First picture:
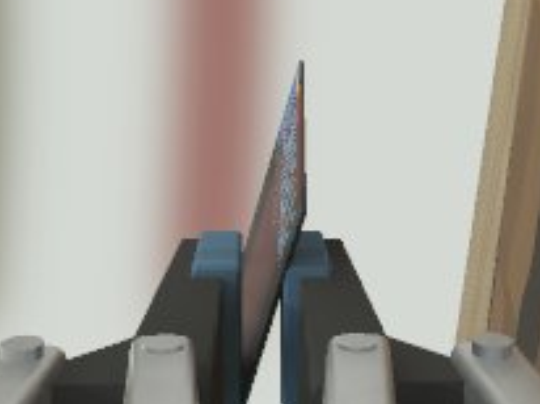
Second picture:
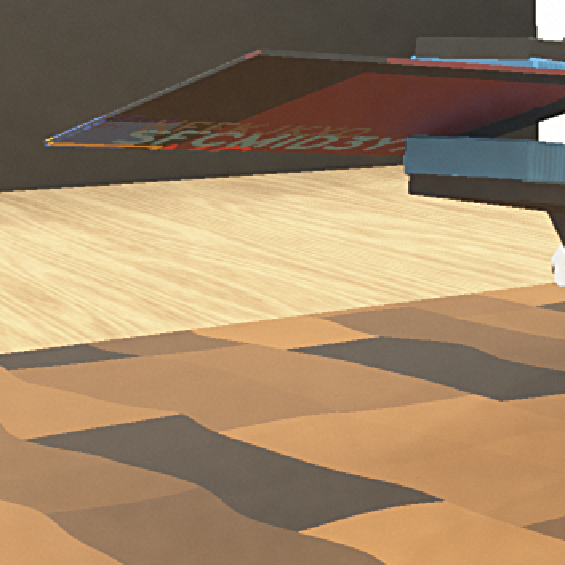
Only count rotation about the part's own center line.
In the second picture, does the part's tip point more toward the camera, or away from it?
toward
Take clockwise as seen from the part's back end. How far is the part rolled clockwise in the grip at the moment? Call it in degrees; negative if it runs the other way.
15
